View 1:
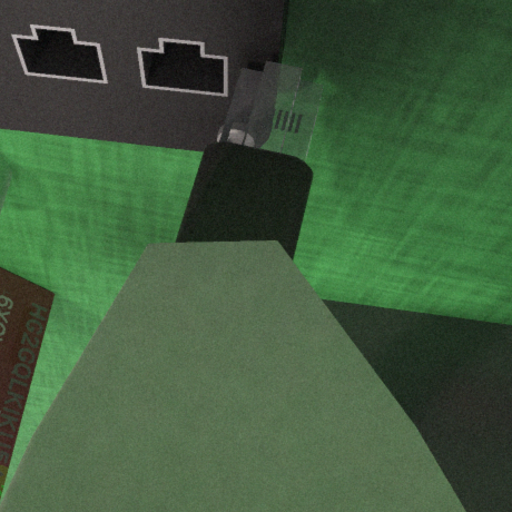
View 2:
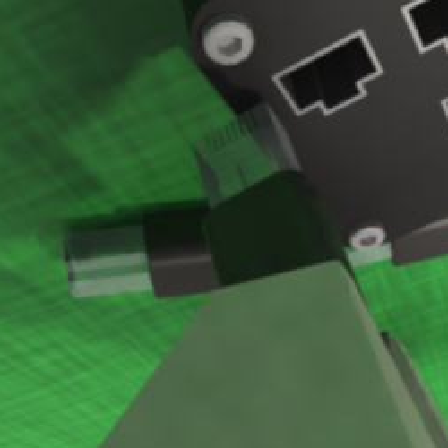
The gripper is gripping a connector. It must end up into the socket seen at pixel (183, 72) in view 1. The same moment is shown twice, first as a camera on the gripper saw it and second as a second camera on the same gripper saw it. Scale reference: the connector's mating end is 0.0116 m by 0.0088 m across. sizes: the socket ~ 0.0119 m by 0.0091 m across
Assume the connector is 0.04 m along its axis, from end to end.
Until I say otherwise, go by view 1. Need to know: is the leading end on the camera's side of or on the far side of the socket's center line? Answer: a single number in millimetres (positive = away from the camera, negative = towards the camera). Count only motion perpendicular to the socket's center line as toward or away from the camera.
-2.3

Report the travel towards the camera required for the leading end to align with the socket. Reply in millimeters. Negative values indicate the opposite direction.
-2.3

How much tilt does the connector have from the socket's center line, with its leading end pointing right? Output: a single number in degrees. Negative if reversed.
6

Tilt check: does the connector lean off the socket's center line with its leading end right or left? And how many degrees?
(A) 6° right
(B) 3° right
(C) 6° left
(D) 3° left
A

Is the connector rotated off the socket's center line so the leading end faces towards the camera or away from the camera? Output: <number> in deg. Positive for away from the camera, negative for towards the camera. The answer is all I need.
-1
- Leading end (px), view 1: [280, 91]
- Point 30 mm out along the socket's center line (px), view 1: [145, 249]
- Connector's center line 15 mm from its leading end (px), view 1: [257, 176]
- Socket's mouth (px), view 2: [328, 74]
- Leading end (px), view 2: [238, 136]
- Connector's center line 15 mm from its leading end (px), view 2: [265, 215]
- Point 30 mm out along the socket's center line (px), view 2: [380, 253]
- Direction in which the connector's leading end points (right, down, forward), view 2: [-0.28, -0.82, 0.50]
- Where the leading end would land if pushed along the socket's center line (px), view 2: [236, 125]
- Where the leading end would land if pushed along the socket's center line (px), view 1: [282, 79]

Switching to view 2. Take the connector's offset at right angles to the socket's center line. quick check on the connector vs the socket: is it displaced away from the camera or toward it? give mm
away from the camera, 4.6 mm

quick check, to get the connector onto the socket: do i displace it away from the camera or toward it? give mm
toward the camera, 4.6 mm
